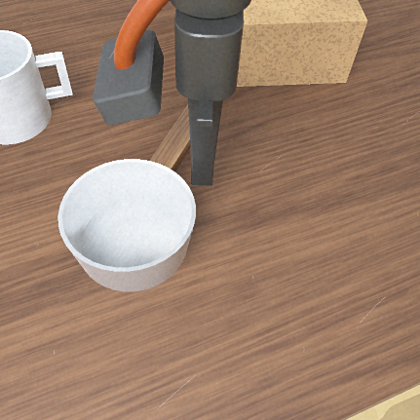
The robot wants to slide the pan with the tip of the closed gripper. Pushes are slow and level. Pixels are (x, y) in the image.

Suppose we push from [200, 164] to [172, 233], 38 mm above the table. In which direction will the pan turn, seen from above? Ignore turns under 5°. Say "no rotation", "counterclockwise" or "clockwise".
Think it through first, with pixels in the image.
In the image, it goes mostly down.
The center of mass is at [135, 223]. Projected to the push's height, it's at [133, 210].
The push's line passes right of the center of mass.
Pushing down, right of the center of mass, turns it clockwise.
Answer: clockwise
